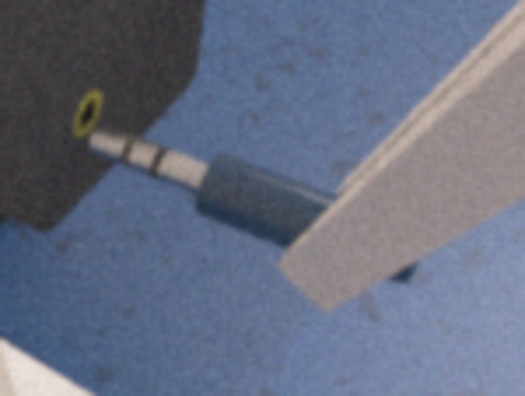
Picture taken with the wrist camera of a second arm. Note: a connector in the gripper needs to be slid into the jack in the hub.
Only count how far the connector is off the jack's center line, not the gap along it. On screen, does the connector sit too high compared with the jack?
No

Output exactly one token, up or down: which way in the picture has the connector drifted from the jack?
down

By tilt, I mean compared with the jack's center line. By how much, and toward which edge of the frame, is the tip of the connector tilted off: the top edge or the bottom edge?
4° toward the bottom edge

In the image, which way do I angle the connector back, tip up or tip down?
Tip up

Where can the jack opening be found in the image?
(87, 113)

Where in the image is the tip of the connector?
(93, 136)

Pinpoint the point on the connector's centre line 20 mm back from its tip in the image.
(260, 202)

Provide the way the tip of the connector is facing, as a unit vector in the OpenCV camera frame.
[-0.88, -0.38, 0.28]

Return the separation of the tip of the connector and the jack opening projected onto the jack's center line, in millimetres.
2.6

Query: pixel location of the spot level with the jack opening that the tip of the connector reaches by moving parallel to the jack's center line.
(72, 127)
